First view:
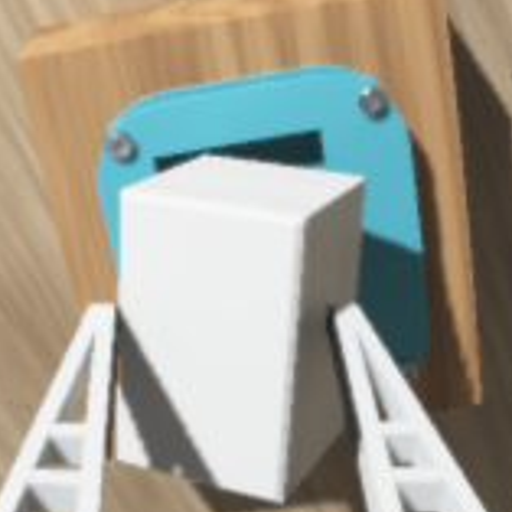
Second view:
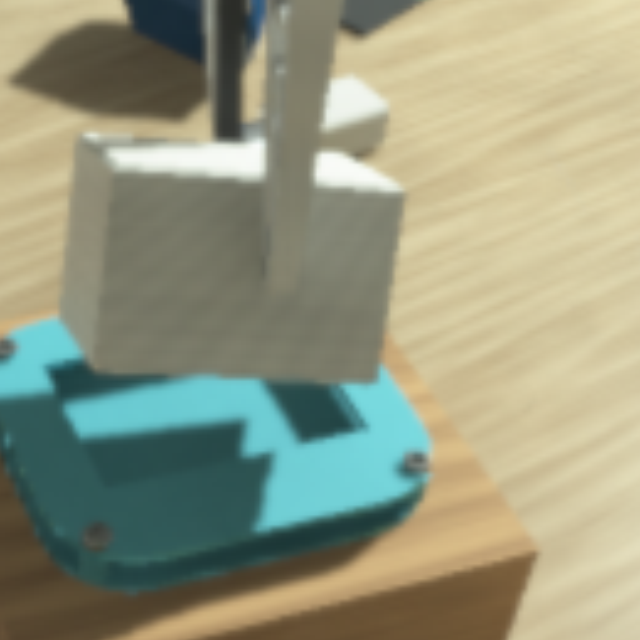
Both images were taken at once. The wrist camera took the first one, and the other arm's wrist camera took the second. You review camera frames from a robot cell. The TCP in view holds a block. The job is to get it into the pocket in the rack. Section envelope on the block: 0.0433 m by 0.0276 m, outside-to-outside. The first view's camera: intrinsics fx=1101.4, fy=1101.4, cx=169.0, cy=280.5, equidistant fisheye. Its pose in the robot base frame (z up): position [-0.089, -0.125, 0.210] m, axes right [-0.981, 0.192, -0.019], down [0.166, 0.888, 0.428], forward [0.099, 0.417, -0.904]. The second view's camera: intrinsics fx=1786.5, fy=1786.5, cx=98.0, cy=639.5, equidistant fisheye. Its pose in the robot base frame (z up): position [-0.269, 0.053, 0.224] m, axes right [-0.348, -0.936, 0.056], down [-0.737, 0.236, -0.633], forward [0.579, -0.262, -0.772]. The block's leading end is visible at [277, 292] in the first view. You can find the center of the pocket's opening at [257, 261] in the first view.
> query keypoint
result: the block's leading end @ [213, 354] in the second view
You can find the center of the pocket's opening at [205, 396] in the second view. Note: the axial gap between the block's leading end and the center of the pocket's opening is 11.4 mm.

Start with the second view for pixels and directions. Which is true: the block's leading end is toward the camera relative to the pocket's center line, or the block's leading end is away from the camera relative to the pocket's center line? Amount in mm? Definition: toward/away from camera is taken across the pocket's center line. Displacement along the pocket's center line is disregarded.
Toward, 3 mm
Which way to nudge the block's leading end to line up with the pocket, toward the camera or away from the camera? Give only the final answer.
Away
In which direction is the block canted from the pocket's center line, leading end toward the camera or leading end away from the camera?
Toward
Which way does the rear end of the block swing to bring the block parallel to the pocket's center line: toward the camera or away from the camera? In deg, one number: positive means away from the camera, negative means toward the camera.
-26
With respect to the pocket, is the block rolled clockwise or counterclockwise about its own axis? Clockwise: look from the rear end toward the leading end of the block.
Clockwise
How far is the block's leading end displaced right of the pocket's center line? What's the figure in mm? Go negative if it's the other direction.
0
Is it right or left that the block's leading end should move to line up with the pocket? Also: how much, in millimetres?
0 mm
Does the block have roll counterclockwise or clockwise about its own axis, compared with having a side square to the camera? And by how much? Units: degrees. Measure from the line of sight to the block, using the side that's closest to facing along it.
Counterclockwise, 17 deg
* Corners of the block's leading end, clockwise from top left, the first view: [212, 160], [361, 181], [340, 420], [202, 390]
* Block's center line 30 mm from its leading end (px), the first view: [202, 350]
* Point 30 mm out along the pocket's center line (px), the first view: [268, 343]
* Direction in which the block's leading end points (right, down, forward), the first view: [0.45, -0.27, 0.85]
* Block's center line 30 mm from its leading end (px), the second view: [237, 160]
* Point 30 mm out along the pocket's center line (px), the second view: [225, 246]
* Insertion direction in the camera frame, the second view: [-0.06, 0.63, 0.77]
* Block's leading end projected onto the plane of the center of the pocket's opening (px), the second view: [205, 408]
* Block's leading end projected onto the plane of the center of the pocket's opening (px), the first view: [273, 263]
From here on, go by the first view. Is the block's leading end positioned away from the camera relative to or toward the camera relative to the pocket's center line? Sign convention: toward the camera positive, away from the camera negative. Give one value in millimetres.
-1
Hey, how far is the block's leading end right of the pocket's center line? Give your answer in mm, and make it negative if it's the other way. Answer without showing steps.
3
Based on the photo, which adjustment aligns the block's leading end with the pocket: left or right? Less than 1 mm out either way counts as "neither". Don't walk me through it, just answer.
Left
